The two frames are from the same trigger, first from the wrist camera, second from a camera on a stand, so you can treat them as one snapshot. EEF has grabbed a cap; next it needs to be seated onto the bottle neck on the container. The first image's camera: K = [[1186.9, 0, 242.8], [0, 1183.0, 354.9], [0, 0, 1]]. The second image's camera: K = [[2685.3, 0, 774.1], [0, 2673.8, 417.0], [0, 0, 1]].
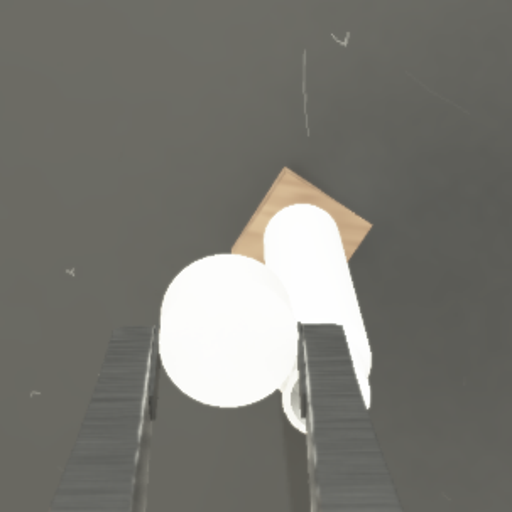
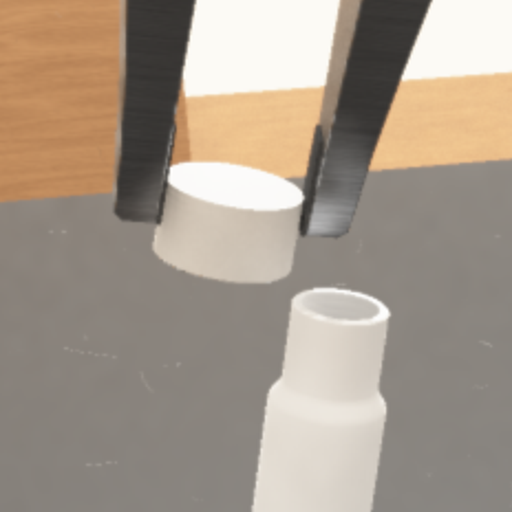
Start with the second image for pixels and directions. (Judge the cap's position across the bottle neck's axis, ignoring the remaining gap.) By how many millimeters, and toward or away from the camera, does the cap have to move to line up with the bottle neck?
11.1 mm toward the camera.
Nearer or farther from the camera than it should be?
farther
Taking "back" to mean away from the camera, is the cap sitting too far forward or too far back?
too far back
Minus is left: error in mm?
-17.5 mm
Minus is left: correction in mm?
17.5 mm
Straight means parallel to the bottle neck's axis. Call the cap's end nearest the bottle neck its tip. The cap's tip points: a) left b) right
a
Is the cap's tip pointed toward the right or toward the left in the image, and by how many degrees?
Toward the left, 2°
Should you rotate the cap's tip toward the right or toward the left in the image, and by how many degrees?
Toward the right, 2°
